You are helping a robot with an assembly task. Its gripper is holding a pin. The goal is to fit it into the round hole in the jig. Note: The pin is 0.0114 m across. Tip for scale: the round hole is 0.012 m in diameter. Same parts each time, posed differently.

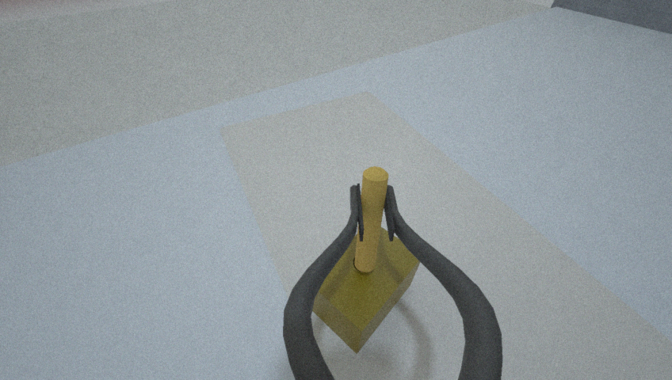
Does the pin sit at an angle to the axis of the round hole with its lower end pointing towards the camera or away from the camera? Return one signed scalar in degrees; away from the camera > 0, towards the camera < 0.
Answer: -11.1
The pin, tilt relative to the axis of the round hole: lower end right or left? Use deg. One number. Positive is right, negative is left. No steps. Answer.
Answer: 1.6
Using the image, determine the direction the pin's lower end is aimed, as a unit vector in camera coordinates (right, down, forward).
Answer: [-0.03, 0.82, 0.57]

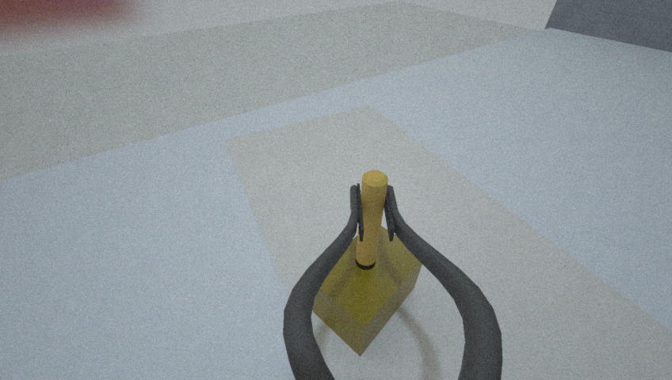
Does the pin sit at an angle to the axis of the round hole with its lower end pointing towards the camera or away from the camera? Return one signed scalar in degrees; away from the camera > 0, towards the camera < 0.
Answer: 0.0
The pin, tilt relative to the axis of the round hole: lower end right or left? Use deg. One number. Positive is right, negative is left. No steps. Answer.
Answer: 0.0
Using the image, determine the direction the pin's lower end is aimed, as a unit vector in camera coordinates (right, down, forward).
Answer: [0.00, 0.74, 0.67]

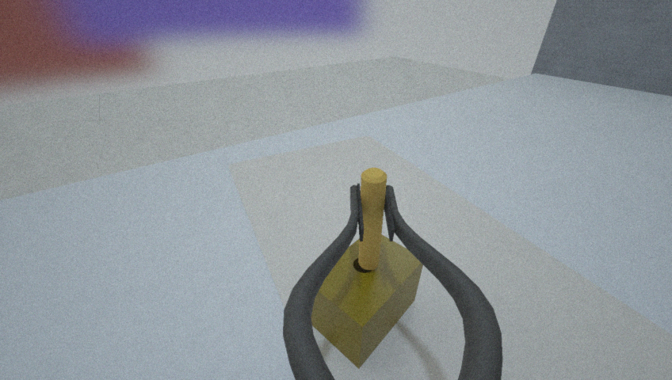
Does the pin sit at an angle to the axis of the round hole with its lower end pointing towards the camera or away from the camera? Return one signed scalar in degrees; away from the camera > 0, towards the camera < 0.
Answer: 4.1
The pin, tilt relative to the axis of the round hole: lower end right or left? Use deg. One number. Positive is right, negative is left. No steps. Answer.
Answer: 1.1
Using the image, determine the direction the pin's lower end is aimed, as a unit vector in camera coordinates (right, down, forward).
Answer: [0.03, 0.80, 0.61]

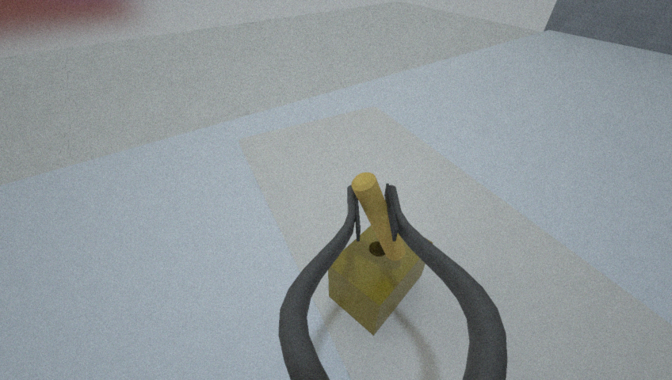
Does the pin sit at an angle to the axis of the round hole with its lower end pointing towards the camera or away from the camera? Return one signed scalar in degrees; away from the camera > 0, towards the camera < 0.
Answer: 8.6
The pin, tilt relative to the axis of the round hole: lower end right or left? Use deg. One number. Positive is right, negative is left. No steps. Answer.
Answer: 20.3
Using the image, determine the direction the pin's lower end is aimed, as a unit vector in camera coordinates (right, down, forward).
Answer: [0.37, 0.67, 0.65]
